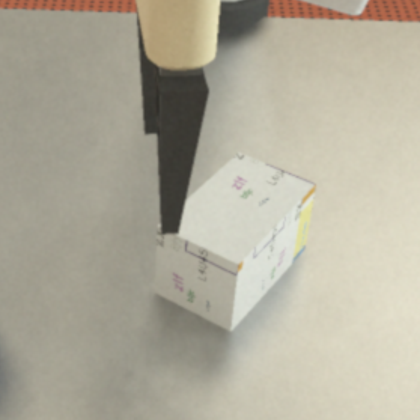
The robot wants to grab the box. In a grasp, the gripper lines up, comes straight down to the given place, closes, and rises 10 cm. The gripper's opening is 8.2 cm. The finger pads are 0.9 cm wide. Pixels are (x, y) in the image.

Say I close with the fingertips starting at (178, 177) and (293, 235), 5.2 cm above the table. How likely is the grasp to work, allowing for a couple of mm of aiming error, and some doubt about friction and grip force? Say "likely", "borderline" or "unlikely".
borderline
